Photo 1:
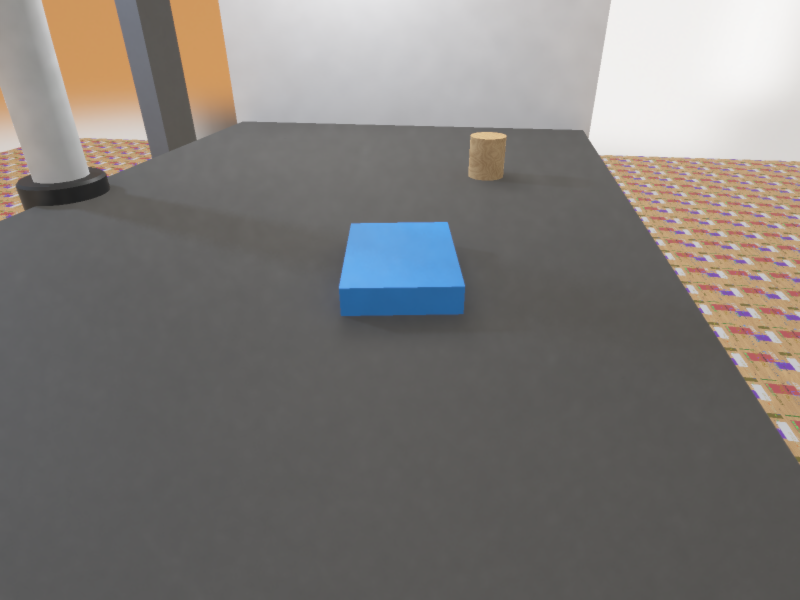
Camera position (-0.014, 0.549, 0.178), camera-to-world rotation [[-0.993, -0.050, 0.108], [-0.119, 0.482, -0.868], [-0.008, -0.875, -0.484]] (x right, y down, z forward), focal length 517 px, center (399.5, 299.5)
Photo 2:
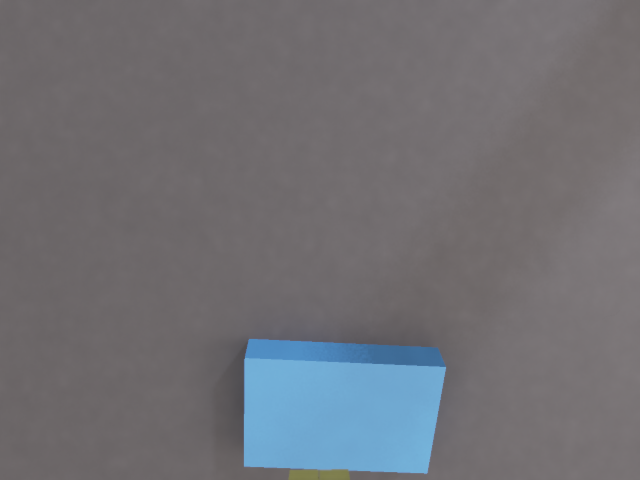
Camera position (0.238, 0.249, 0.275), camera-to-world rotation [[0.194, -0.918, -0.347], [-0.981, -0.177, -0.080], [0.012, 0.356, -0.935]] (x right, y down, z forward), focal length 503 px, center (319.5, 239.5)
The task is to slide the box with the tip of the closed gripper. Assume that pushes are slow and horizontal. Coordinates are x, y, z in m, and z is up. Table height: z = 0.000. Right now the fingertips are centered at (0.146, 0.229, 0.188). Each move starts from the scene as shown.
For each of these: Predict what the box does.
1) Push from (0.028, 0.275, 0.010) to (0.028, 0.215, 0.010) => It slides along with almost no turn.
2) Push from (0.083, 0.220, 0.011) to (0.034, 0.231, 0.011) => It slides, and turns counterclockwise by about 30° (seen from above).
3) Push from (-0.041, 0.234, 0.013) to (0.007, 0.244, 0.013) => It slides, and turns clockwise by about 20° (seen from above).
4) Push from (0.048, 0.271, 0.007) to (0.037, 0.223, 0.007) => It slides along with almost no turn.
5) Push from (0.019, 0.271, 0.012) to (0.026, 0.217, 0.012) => It slides along with almost no turn.
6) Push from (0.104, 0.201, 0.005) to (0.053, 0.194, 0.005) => It slides along with almost no turn.
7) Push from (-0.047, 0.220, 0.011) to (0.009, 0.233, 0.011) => It slides, and turns clockwise by about 20° (seen from above).
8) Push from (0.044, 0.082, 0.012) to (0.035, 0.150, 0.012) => It slides along with almost no turn.
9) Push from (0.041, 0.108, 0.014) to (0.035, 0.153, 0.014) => It slides along with almost no turn.
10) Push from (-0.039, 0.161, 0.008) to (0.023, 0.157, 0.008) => It slides, and turns counterclockwise by about 25° (seen from above).
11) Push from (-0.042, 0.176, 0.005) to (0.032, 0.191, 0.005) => It slides along with almost no turn.
